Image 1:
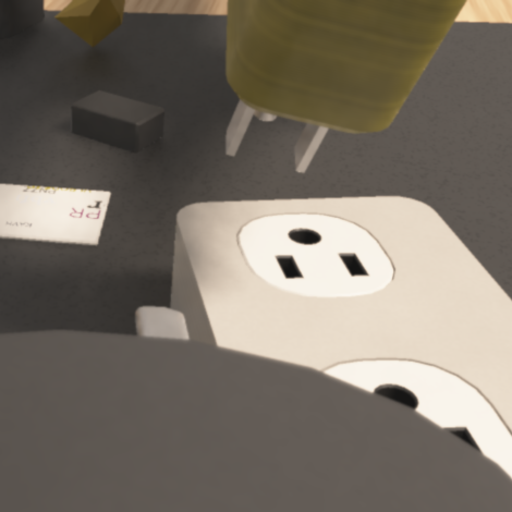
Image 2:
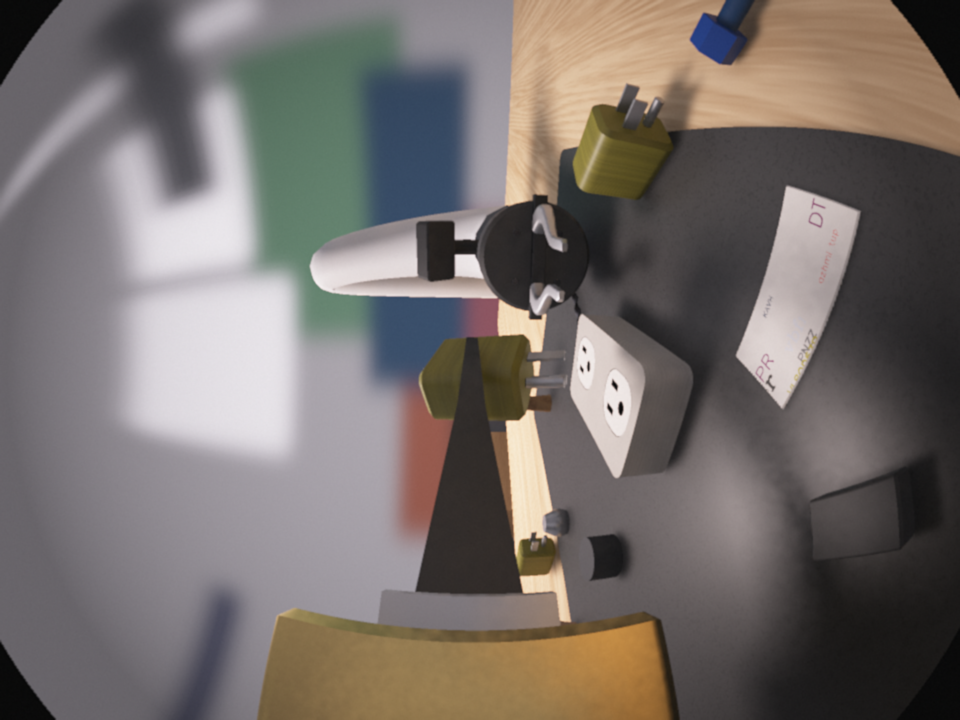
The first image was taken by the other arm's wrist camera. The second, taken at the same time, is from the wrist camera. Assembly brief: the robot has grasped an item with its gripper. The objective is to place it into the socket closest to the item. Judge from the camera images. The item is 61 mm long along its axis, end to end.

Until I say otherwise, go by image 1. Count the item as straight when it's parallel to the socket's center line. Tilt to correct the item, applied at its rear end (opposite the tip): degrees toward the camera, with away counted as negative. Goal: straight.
-13°

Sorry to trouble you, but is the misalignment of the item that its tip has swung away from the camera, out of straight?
Yes

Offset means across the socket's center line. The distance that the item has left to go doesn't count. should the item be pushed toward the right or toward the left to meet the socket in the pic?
toward the right

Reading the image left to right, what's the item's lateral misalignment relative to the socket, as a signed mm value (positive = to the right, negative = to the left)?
-12.3 mm

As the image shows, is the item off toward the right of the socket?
No

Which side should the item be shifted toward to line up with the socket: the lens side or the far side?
the far side

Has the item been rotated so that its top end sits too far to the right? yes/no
yes

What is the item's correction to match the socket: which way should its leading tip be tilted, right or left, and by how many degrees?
Right, 15 degrees

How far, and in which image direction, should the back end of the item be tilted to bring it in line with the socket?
15° to the left

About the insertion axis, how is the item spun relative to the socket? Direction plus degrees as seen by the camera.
CW 9°

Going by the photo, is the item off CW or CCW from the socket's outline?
It's off 9° CW.
